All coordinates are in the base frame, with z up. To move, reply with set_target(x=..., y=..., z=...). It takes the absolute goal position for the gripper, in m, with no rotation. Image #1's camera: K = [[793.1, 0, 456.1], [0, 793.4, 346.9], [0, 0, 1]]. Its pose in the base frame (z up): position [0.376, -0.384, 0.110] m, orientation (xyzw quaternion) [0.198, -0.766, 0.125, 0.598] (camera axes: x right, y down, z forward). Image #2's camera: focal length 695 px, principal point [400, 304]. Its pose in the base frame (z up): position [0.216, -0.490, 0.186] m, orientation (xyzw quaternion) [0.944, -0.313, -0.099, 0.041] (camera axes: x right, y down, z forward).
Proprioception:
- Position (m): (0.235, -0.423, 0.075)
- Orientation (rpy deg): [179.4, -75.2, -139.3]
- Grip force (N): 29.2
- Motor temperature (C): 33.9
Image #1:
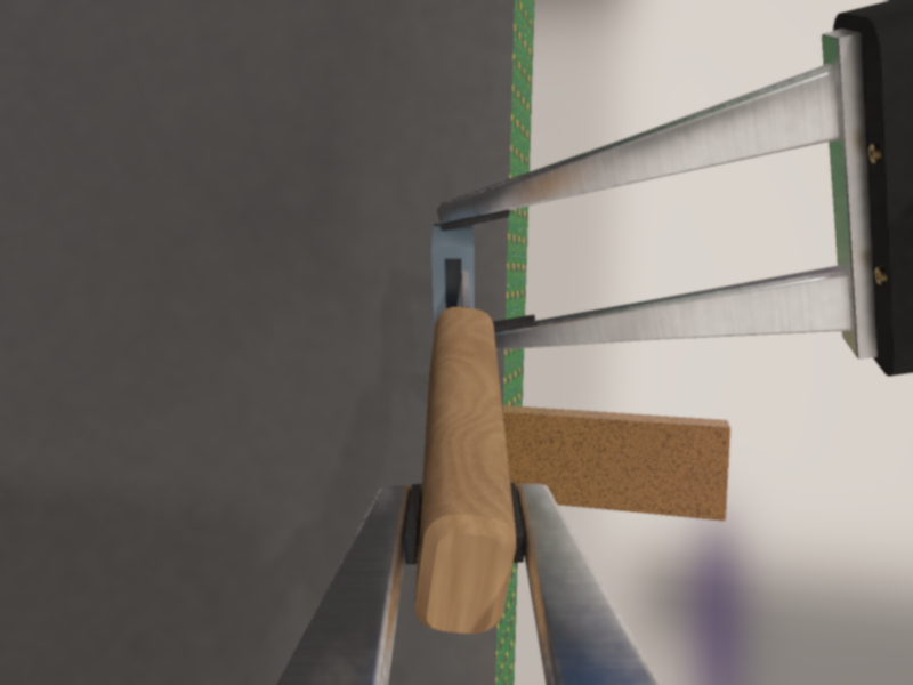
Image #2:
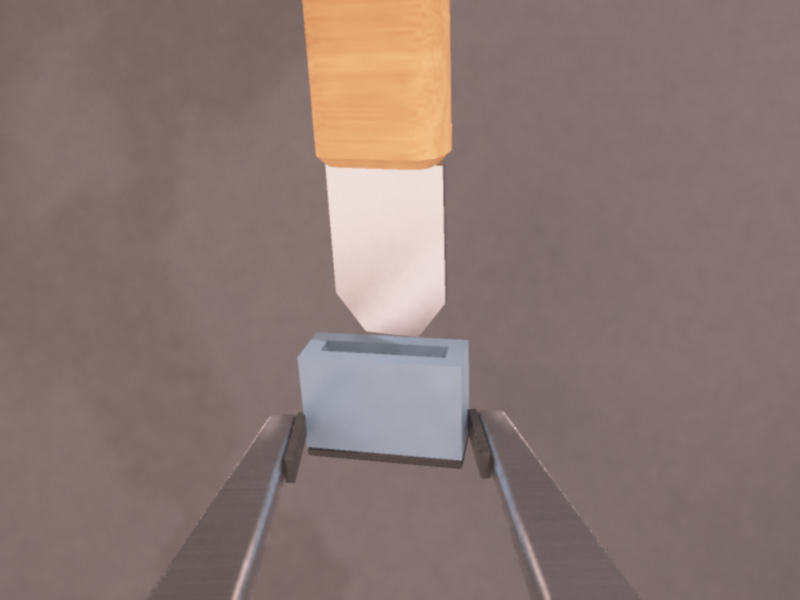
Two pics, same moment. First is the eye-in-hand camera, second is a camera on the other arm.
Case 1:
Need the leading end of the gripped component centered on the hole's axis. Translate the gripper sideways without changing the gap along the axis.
set_target(x=0.233, y=-0.421, z=0.073)
